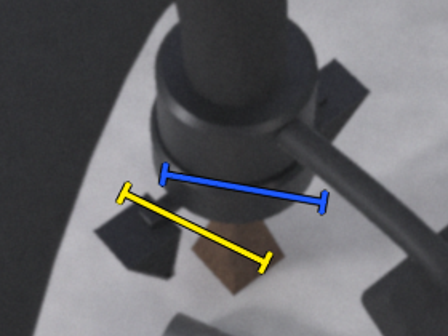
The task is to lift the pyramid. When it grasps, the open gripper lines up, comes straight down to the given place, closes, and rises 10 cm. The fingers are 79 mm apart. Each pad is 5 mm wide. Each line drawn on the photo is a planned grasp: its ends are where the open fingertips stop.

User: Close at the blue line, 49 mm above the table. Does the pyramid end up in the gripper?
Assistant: No.
